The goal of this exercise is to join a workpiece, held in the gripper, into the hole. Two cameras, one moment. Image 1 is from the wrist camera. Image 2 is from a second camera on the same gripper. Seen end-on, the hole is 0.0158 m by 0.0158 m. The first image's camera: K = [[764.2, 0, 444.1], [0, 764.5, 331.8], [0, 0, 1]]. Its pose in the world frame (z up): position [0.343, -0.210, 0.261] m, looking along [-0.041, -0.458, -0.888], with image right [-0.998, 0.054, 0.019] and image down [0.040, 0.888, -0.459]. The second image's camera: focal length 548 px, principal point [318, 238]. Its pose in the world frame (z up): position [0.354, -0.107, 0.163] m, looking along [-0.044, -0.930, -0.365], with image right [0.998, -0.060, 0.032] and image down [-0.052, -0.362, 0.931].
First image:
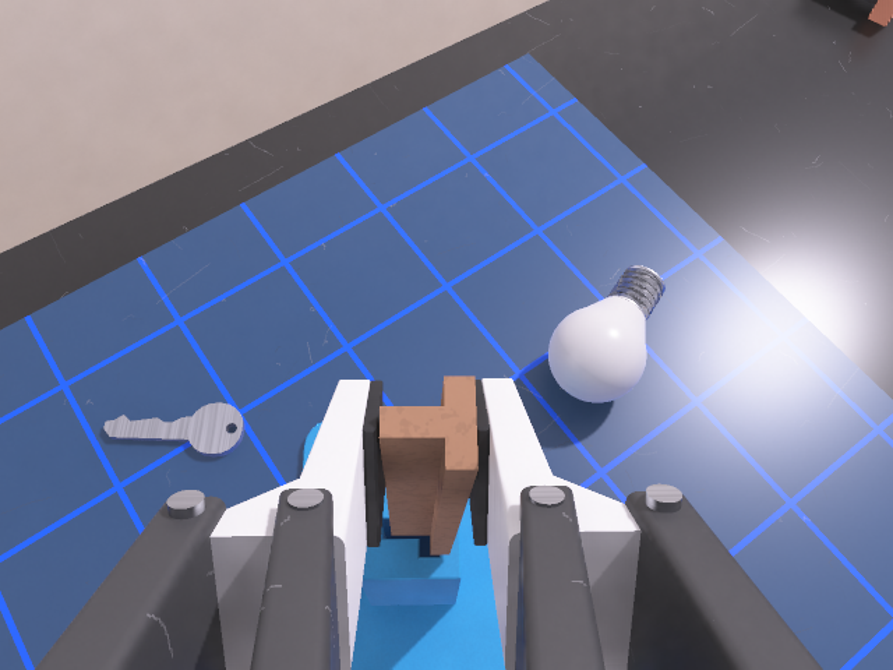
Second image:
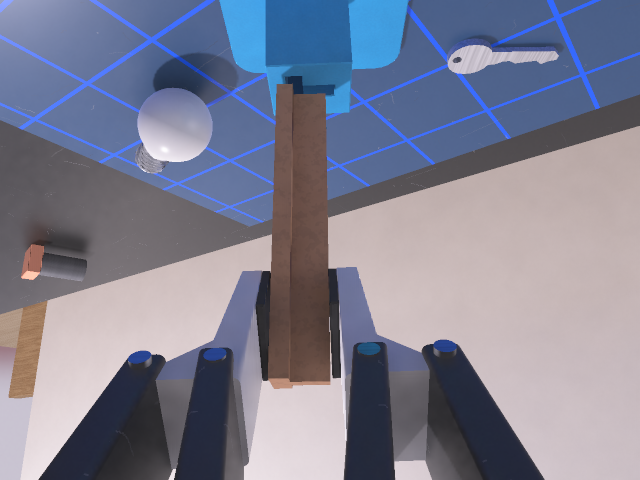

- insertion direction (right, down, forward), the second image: [-0.03, -0.93, 0.36]
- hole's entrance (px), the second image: [310, 91]
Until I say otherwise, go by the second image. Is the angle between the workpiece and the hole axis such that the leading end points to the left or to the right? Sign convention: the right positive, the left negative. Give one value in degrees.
1
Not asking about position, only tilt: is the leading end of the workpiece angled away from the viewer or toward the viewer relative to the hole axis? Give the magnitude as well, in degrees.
3° away
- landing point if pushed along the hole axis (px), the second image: [302, 91]
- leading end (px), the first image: [420, 525]
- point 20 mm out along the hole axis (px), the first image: [408, 509]
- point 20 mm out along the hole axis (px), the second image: [312, 143]
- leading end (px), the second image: [302, 99]
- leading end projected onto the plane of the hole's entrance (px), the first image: [420, 527]
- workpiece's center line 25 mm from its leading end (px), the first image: [421, 506]
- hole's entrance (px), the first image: [410, 528]
